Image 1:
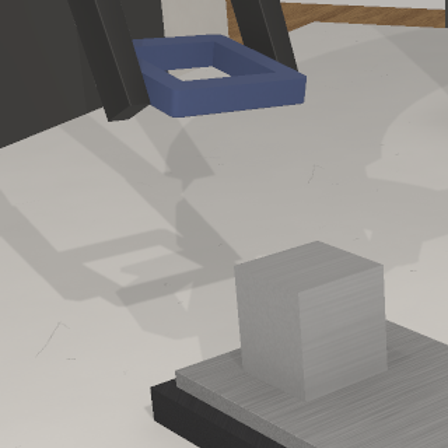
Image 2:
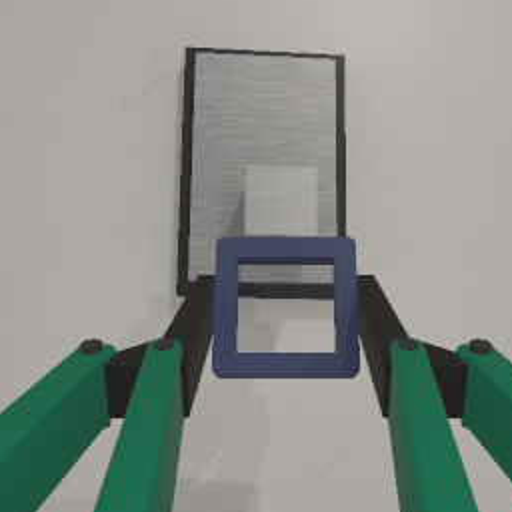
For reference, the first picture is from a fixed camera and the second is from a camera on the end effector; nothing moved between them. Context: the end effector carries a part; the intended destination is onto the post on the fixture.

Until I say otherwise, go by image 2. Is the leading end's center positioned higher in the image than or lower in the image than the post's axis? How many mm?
44.1 mm lower
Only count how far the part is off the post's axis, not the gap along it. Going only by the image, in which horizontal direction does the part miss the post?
Leftward
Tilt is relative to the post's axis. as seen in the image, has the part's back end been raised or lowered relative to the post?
it's been raised.
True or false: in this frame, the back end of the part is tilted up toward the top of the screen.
True
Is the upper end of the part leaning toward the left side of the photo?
Yes
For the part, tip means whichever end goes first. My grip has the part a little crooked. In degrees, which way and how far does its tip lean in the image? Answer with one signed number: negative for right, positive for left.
-5°
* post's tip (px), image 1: x=308, y=265
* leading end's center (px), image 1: x=197, y=86
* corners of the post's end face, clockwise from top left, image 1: x=233, y=265, x=317, y=240, x=383, y=264, x=298, y=292
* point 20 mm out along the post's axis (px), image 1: x=303, y=186
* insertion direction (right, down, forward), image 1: [0.02, 0.92, 0.39]
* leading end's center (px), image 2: x=285, y=310
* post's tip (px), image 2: x=281, y=200
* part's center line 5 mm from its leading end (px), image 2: x=285, y=305
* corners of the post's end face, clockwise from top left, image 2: x=245, y=165, x=316, y=167, x=316, y=236, x=244, y=234
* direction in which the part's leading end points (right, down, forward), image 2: [0.00, 0.31, 0.95]
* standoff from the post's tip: 37.1 mm
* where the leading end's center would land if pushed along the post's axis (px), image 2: x=276, y=321
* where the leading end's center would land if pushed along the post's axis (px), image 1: x=210, y=224
